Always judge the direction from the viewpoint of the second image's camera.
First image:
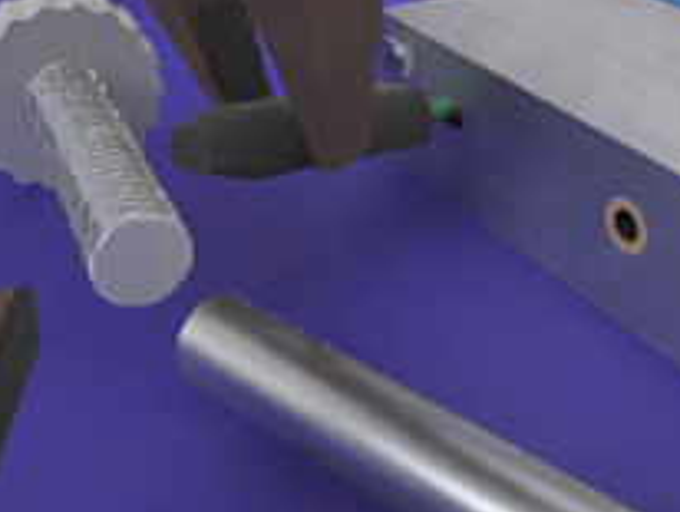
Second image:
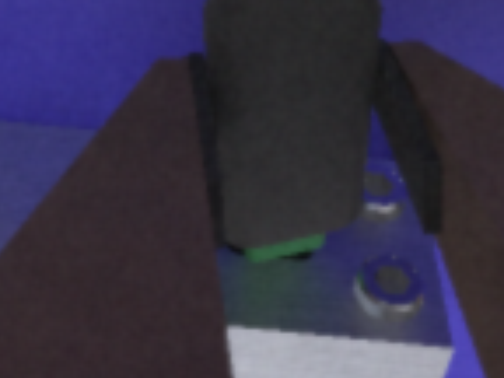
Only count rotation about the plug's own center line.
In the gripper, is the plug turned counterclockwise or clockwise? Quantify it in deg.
counterclockwise, 10°

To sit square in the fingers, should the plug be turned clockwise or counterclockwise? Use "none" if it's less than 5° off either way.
clockwise
